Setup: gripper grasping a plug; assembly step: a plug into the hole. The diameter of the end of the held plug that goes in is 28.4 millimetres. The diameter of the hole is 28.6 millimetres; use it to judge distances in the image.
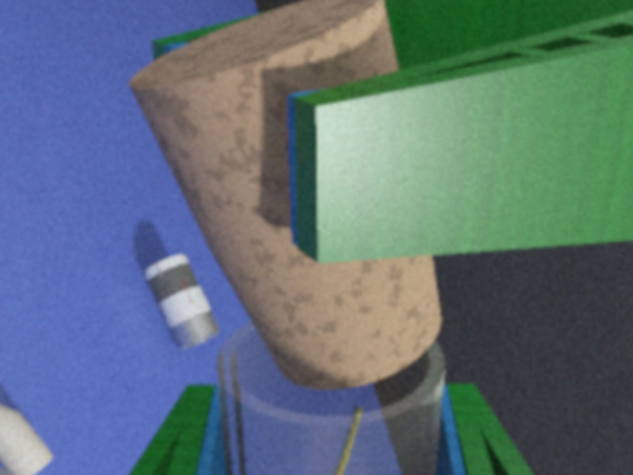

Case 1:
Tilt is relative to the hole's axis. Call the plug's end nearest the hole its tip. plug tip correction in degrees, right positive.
-17
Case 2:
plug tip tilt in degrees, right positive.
17
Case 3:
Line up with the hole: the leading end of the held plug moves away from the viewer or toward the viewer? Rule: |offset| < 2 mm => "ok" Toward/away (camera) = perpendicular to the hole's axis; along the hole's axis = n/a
ok
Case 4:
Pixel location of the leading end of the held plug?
(357, 336)
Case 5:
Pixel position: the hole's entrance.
(330, 357)
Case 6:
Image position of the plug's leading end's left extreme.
(278, 356)
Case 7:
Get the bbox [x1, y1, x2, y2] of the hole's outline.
[231, 310, 430, 415]
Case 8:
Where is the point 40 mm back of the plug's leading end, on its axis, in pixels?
(259, 52)
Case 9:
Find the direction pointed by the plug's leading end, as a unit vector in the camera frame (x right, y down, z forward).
[0.30, 0.81, 0.51]
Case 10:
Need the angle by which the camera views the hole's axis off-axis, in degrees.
58 degrees
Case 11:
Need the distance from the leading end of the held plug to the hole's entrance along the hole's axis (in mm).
4.0 mm
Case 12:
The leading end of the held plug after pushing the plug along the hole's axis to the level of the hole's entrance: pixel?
(357, 360)
